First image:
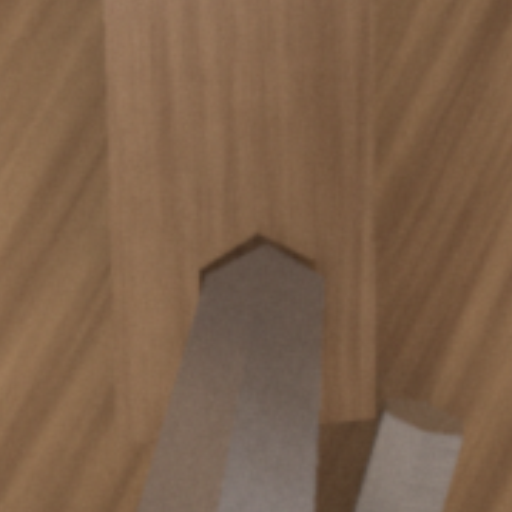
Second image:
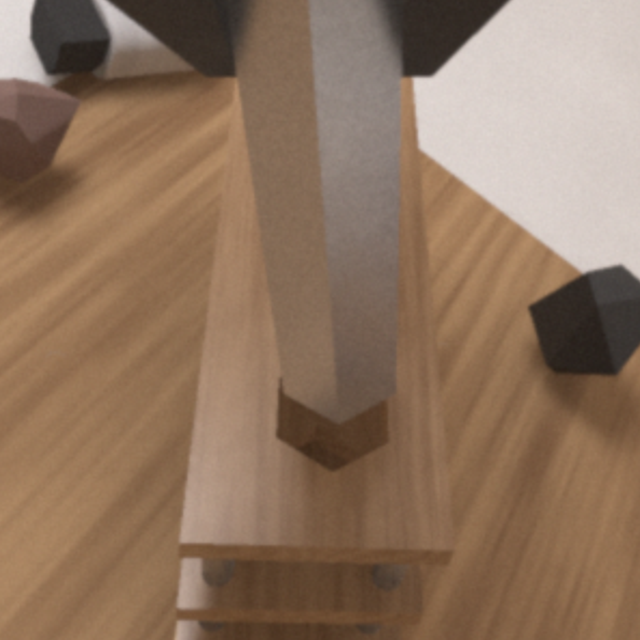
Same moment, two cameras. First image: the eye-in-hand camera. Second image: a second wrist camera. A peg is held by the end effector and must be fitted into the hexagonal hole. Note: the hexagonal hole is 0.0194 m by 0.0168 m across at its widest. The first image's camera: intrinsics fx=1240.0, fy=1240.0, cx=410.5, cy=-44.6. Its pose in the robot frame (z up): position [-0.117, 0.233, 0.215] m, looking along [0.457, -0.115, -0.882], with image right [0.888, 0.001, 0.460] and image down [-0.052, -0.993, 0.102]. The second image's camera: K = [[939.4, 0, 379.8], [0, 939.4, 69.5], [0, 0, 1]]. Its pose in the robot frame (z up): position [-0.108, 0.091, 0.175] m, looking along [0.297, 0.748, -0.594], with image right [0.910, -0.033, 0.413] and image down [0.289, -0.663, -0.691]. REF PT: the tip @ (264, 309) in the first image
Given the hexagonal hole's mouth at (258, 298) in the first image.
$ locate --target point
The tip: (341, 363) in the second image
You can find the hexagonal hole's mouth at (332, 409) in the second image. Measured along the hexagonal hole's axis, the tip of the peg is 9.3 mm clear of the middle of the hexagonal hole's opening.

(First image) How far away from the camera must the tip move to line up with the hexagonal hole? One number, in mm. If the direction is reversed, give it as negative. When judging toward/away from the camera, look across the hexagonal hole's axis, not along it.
2.1
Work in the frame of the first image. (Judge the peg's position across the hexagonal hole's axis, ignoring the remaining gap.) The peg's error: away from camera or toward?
Toward the camera.
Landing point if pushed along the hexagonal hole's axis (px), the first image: (258, 283)
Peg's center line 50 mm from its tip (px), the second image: (326, 131)
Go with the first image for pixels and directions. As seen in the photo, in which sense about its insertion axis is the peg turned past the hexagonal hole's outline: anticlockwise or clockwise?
clockwise
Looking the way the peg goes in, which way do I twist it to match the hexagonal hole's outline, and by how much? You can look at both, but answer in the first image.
Counterclockwise, 2°
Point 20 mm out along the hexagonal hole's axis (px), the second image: (350, 336)
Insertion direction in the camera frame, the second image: [-0.16, 0.74, 0.65]
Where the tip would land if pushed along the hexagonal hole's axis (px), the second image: (333, 396)
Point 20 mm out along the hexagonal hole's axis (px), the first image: (272, 357)
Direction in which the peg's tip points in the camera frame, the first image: [-0.05, -0.14, 0.99]
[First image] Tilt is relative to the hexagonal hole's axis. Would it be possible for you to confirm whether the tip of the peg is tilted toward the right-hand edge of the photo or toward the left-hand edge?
It is tilted toward the right-hand edge.
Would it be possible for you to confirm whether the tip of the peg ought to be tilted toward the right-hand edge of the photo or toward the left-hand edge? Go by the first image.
It ought to be tilted toward the left-hand edge.
